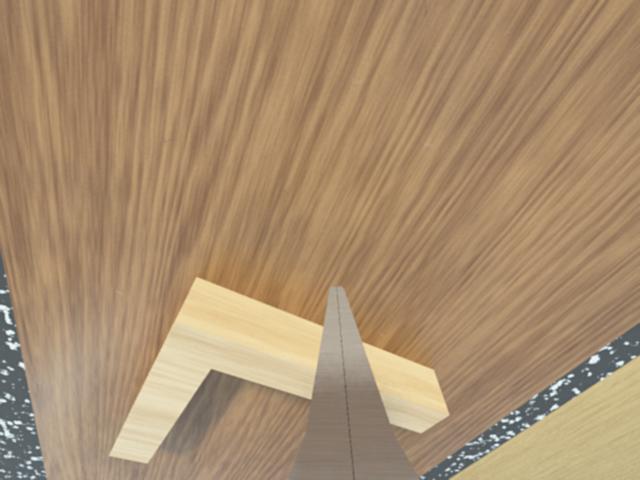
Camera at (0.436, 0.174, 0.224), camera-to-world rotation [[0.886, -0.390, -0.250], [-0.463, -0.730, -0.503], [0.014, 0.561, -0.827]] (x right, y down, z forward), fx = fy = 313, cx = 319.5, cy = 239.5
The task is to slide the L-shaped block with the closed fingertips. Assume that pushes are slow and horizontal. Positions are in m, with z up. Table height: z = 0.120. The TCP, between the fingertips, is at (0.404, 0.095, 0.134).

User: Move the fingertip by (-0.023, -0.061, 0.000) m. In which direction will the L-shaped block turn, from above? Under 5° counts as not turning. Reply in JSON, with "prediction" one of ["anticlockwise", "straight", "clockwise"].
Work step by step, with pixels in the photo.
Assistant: The push goes from (336, 291) to (347, 384).
In the photo, it goes mostly down.
The center of mass is at (248, 377).
The push's line passes right of the center of mass.
Pushing down, right of the center of mass, turns it clockwise.
Answer: {"prediction": "clockwise"}

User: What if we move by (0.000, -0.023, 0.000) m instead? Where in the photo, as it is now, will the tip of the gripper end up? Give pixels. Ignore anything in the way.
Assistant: (359, 325)
